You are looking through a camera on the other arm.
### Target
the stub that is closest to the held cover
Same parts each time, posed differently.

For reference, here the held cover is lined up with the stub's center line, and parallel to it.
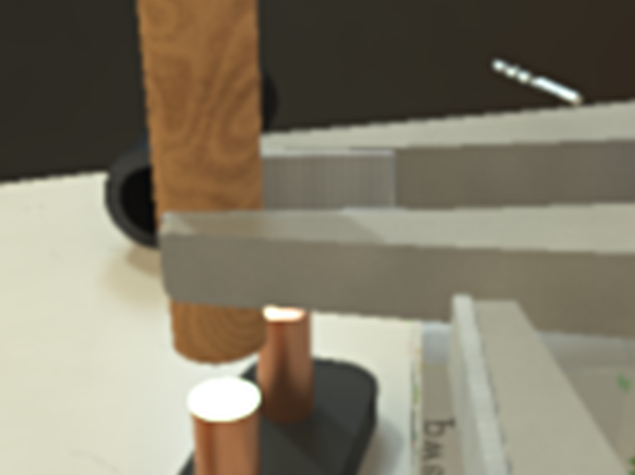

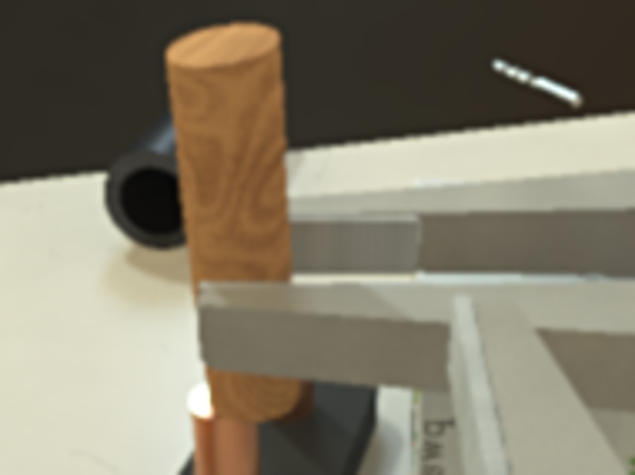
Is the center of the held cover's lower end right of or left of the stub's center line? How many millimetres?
5 mm right
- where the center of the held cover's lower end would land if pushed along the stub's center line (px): (253, 398)
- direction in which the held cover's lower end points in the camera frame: [0.02, 0.89, 0.46]

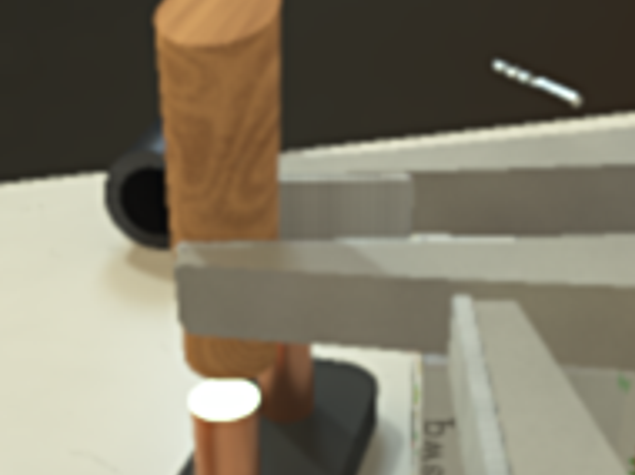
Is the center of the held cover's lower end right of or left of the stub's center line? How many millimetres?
2 mm right
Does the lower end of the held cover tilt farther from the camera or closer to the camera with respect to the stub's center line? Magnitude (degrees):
11.2° farther
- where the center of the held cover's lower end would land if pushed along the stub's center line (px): (233, 398)
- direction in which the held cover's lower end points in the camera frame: [-0.05, 0.78, 0.62]

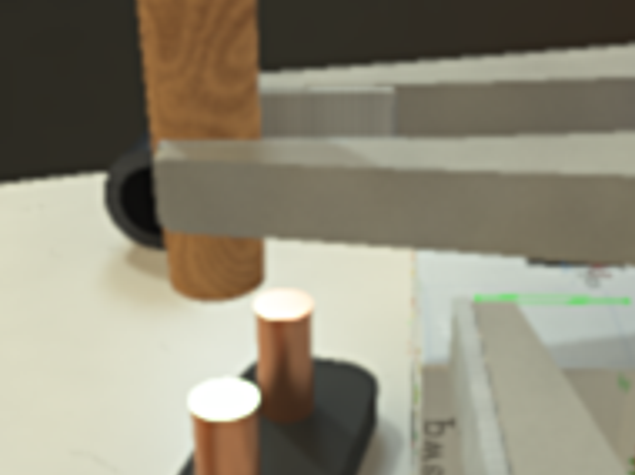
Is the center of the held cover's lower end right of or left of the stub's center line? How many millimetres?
0 mm
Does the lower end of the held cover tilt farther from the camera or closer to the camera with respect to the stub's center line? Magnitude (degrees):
3.1° farther
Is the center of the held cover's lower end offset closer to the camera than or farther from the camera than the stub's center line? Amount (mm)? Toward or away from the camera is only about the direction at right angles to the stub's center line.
3 mm farther
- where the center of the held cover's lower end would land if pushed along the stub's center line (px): (225, 390)
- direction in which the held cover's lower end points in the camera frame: [-0.01, 0.86, 0.51]

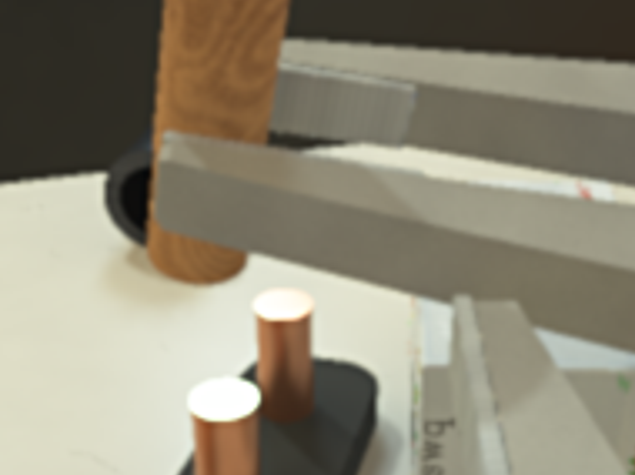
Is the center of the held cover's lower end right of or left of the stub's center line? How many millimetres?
3 mm left
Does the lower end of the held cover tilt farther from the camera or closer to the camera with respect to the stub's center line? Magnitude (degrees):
12.4° farther
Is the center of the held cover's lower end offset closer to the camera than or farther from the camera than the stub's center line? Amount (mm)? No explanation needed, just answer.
2 mm closer
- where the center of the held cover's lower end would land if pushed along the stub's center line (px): (208, 405)
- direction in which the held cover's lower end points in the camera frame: [-0.19, 0.77, 0.61]

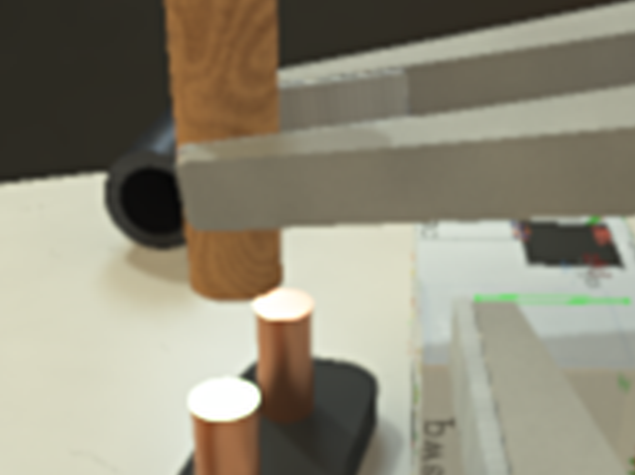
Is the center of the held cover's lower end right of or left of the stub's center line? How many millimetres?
4 mm right
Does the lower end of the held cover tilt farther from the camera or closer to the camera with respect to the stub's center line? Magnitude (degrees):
0.6° closer
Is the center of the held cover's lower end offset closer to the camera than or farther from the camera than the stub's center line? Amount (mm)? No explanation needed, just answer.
6 mm farther
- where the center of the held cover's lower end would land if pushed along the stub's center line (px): (242, 378)
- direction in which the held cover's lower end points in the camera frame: [-0.01, 0.89, 0.45]
